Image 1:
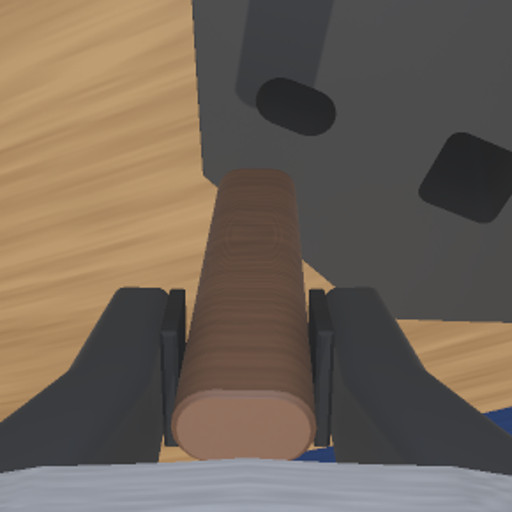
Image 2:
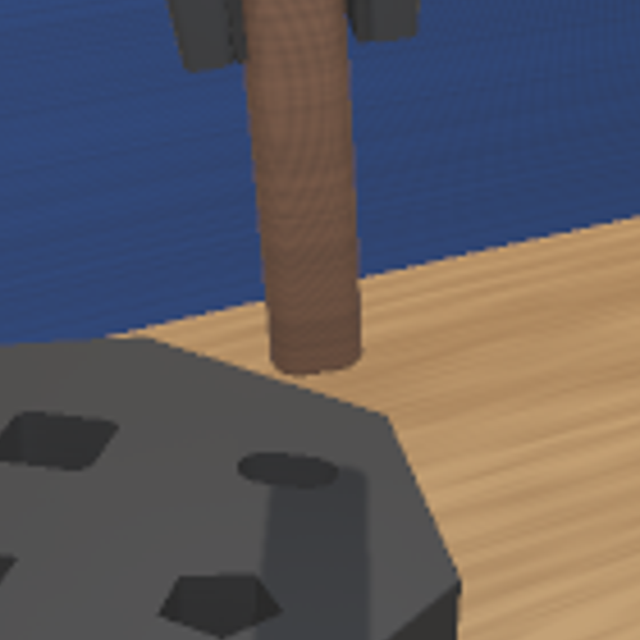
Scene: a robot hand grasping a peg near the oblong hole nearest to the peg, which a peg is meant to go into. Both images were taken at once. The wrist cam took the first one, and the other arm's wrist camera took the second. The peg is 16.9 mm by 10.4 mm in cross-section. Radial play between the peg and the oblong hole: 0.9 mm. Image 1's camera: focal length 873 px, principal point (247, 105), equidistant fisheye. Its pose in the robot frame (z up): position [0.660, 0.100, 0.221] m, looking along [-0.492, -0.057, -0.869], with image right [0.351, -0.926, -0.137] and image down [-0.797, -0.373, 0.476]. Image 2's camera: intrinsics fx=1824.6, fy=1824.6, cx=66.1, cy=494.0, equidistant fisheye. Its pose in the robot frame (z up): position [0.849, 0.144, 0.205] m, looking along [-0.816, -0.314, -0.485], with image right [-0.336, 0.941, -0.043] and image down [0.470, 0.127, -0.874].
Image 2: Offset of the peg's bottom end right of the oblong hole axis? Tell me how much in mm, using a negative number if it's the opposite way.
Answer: 4.9
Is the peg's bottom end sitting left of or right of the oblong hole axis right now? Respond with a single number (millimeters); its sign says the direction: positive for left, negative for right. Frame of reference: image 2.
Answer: -4.9
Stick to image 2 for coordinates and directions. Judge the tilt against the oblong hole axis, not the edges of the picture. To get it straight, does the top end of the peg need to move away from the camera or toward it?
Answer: Away
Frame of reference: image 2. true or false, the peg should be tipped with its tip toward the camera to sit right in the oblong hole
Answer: true
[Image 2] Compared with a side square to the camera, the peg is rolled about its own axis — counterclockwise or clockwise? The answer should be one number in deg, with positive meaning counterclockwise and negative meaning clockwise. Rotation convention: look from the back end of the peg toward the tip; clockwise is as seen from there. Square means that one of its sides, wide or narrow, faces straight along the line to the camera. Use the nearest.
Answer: 7.4
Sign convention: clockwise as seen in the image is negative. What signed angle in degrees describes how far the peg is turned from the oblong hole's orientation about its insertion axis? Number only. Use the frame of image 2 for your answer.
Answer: 22.1
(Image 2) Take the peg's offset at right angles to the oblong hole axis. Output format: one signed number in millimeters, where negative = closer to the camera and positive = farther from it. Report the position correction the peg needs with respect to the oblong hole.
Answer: -13.1
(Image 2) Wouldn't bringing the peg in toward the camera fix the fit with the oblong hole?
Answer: Yes
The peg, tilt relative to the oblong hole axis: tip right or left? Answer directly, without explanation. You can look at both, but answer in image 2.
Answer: right
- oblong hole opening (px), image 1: (295, 107)
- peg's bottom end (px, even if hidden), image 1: (256, 190)
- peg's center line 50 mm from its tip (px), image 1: (251, 280)
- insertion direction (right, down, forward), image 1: [0.14, -0.48, 0.87]
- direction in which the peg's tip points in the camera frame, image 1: [0.03, -0.20, 0.98]
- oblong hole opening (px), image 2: (287, 469)
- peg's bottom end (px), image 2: (316, 357)
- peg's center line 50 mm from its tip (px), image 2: (301, 134)
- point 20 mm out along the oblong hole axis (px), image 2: (289, 369)
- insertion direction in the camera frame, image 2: [0.04, 0.87, 0.48]
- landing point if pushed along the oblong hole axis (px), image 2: (315, 437)
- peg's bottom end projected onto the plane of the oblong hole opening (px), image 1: (265, 151)
